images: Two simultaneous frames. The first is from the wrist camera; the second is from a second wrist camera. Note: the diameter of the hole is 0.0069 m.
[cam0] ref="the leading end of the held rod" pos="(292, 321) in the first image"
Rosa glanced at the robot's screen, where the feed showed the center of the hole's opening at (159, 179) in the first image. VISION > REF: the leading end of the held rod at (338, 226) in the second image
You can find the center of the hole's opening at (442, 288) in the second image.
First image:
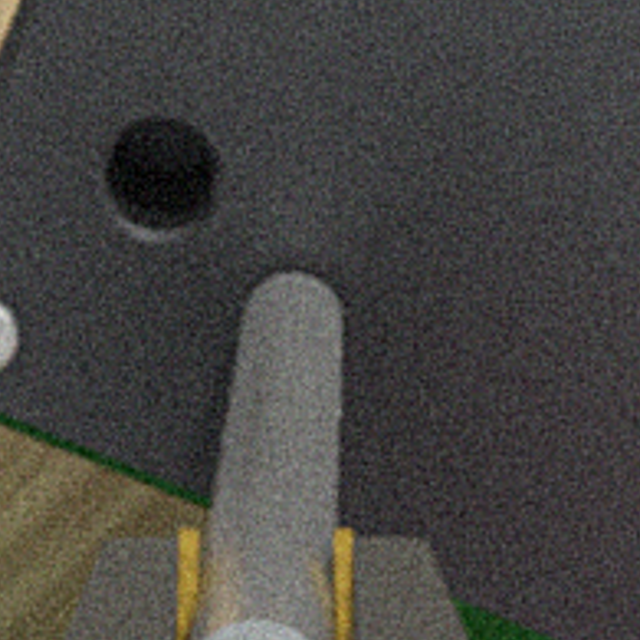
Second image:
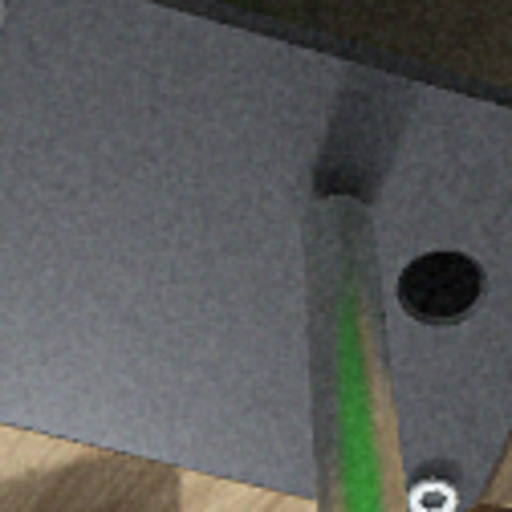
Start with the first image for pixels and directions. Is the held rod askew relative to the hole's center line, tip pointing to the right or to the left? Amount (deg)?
Right, 2°

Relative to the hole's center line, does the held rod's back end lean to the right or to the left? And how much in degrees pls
Left, 2°

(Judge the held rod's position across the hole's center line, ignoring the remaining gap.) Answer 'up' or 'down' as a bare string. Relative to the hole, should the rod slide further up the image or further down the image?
up

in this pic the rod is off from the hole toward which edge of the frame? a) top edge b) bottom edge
b

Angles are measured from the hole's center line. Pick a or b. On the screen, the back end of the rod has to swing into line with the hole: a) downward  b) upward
a

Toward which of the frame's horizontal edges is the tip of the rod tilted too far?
Toward the bottom edge

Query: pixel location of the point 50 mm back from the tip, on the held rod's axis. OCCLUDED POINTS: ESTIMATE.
(271, 541)

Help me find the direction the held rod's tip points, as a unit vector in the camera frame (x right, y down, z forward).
[0.03, -0.30, 0.95]

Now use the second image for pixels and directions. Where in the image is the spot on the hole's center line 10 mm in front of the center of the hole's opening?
(450, 354)

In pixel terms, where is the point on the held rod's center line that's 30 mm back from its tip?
(357, 458)

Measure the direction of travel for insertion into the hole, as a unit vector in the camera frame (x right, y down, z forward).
[-0.02, -0.57, 0.82]

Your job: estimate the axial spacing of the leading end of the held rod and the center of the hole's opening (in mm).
2.4 mm

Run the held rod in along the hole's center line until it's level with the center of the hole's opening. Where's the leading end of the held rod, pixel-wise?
(337, 211)

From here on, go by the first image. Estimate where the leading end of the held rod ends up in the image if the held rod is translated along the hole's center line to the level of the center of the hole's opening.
(292, 311)
